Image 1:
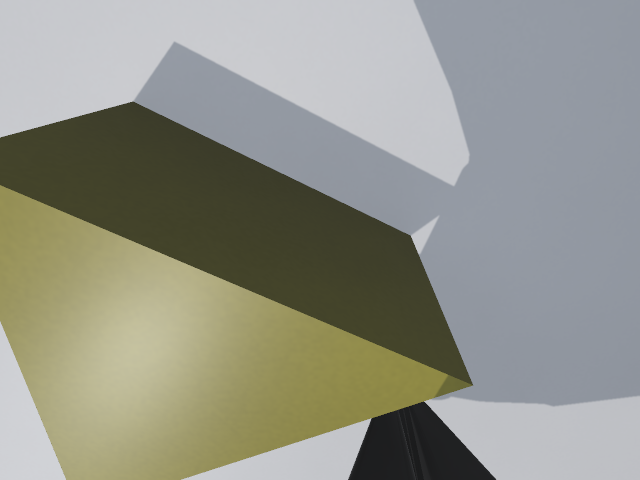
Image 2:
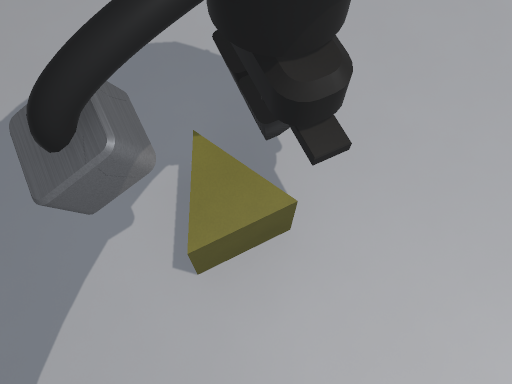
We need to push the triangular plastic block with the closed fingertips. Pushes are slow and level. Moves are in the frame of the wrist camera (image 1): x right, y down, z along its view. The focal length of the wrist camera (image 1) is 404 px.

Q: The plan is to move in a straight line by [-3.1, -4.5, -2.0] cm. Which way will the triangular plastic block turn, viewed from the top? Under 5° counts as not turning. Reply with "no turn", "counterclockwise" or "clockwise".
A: counterclockwise
